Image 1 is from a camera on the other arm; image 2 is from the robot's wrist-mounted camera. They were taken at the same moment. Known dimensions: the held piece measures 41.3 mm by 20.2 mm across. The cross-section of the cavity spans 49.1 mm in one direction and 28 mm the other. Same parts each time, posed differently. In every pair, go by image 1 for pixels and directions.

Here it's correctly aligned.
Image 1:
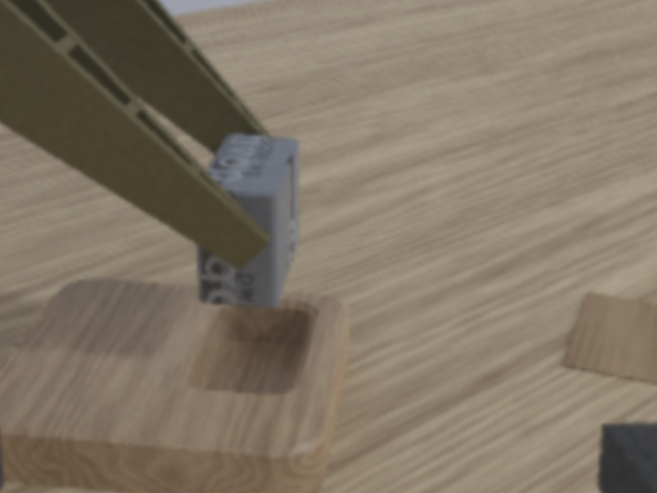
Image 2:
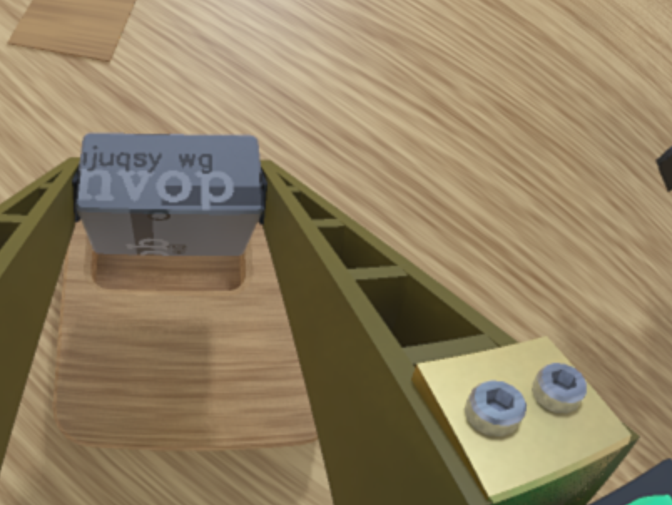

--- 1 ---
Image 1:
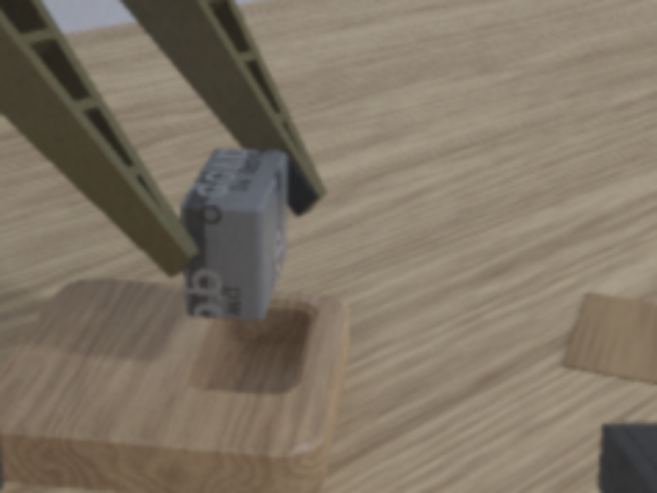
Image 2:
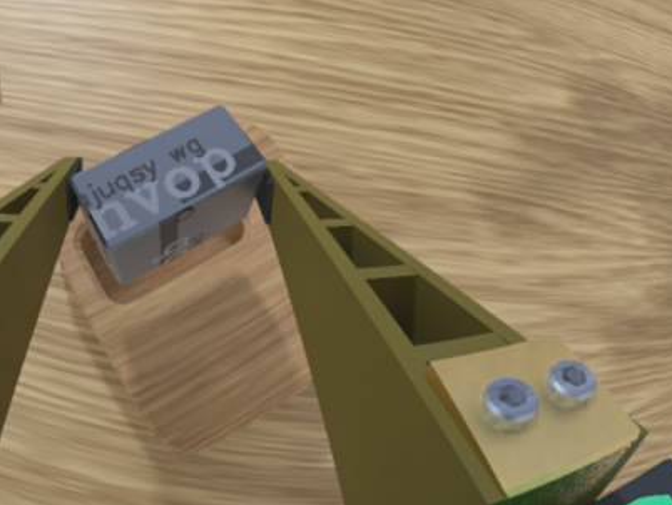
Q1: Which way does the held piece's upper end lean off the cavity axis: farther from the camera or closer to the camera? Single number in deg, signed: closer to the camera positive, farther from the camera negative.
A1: 0.0

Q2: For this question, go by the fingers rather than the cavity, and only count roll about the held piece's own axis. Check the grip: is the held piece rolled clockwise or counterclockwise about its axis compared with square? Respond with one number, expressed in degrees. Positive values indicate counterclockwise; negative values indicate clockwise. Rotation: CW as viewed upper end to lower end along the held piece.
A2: 31.2

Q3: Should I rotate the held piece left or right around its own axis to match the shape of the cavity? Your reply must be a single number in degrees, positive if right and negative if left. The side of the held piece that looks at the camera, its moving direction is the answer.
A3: 0.0

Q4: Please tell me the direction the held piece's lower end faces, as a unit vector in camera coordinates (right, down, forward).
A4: [-0.02, 0.86, 0.51]

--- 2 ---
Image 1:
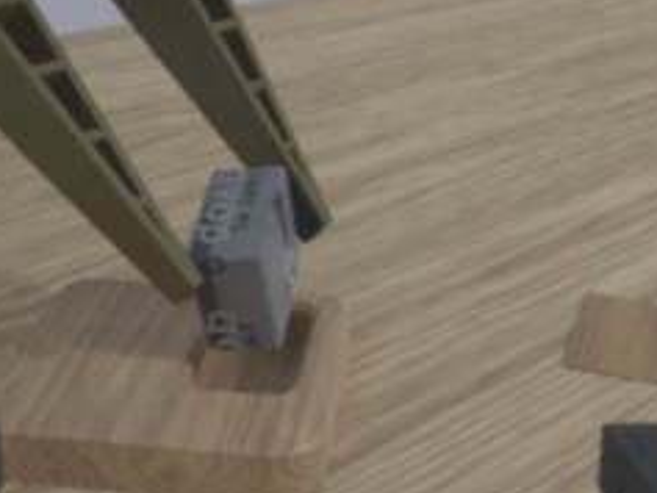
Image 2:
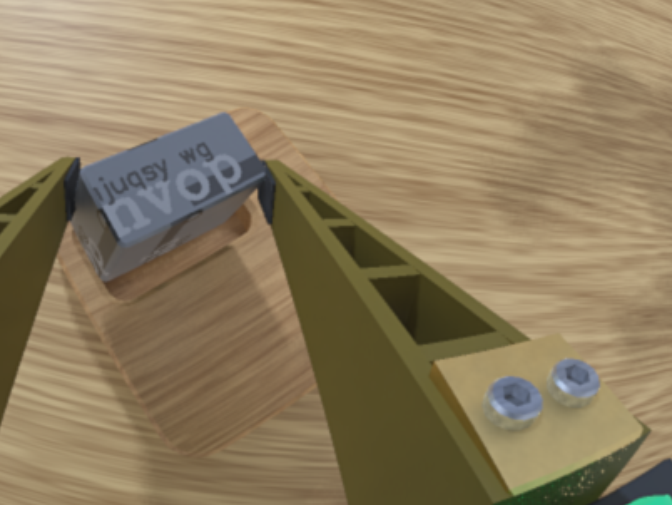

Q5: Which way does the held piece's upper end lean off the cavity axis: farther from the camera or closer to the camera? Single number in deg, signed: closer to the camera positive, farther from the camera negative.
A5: 10.7

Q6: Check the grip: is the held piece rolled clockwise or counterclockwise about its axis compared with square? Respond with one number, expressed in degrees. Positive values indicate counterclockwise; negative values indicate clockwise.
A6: 31.9

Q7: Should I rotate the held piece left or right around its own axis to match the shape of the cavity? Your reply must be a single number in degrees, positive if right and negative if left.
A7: 0.1

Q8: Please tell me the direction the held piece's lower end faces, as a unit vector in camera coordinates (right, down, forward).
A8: [0.12, 0.74, 0.67]

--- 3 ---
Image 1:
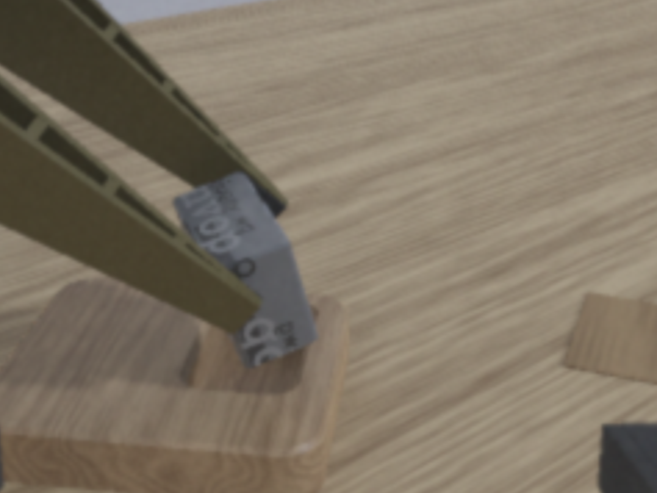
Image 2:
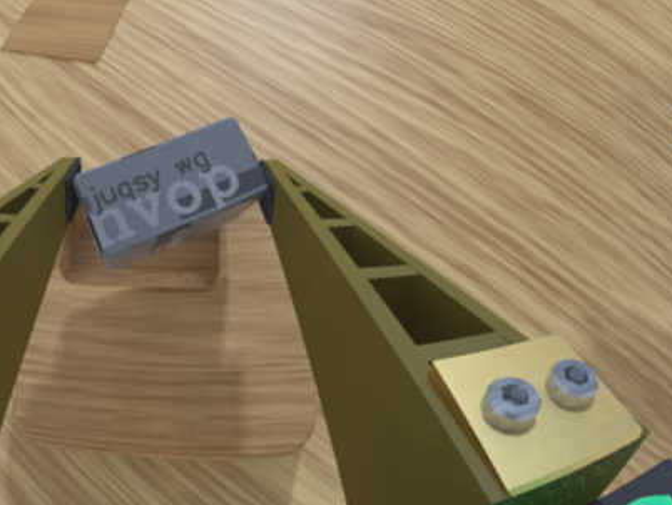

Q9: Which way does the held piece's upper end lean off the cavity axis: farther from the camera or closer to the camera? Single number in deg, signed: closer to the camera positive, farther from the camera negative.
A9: 8.4

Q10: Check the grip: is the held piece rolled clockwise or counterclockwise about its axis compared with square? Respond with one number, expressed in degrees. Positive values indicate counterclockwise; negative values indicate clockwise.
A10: 24.6

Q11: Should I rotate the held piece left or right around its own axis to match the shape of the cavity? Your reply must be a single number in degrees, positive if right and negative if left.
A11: -26.2

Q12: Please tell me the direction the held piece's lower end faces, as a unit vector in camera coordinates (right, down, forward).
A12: [0.22, 0.75, 0.63]
